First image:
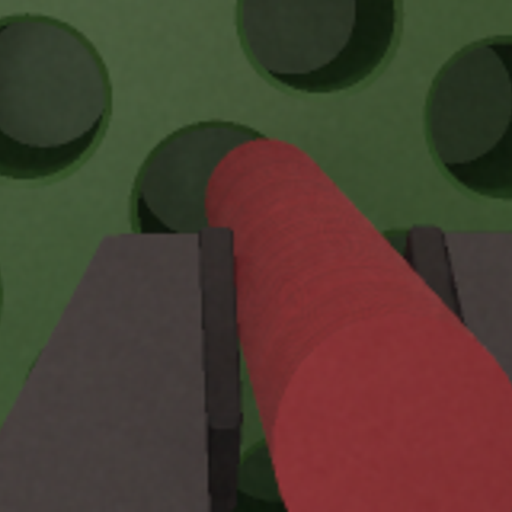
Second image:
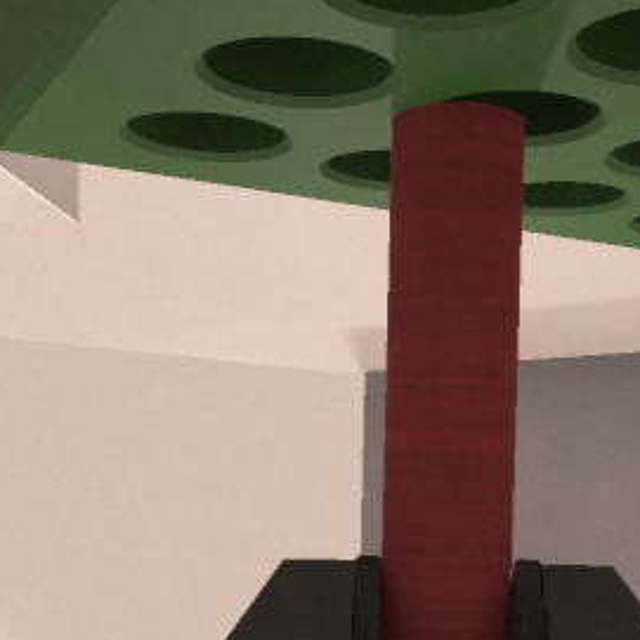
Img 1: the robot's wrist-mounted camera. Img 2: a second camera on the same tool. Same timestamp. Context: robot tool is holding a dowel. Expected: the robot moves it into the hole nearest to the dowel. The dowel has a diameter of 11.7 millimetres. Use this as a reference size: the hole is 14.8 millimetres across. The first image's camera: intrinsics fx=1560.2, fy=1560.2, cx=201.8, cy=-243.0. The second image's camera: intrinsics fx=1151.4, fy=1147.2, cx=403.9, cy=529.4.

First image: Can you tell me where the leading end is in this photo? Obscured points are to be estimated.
(266, 202)

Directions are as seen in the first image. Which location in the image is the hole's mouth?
(215, 208)

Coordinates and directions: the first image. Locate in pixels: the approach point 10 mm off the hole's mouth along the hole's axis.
(221, 225)

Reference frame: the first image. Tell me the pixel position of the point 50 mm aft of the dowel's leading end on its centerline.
(329, 316)

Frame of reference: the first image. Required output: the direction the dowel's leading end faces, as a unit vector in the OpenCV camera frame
[-0.04, 0.14, 0.99]

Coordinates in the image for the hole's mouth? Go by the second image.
(513, 121)

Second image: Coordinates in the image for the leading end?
(458, 123)

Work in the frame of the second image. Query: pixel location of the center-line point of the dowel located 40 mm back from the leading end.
(446, 574)

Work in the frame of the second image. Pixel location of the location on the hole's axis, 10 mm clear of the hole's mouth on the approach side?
(510, 236)

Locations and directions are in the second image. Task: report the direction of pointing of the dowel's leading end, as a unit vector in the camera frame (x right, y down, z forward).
[0.02, -1.00, -0.05]

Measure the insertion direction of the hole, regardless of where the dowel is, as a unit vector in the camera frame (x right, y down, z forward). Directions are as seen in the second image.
[0.02, -1.00, -0.05]

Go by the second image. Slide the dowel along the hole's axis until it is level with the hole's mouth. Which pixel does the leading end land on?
(458, 121)

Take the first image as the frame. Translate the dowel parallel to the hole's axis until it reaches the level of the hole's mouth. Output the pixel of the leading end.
(266, 201)
